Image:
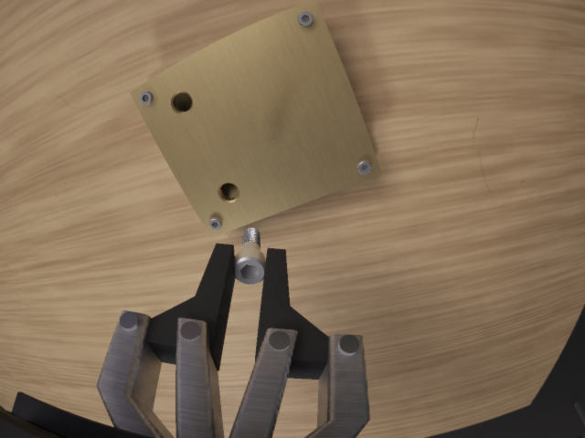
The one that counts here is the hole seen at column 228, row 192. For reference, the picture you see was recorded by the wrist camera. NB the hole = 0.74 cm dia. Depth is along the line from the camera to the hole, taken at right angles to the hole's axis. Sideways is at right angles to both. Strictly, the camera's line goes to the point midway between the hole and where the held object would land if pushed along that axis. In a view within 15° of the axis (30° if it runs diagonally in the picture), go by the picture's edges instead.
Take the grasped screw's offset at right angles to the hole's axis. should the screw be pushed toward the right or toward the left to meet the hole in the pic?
toward the left
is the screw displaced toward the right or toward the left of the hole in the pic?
toward the right
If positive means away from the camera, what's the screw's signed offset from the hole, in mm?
+2.6 mm
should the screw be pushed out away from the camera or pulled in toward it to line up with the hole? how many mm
pulled in toward the camera, 2.6 mm
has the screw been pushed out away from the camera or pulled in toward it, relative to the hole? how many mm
pushed out away from the camera, 2.6 mm
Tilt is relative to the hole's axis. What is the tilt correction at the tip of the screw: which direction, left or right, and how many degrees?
Right, 4°
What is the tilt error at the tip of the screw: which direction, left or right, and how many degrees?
Left, 4°
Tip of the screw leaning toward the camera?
No
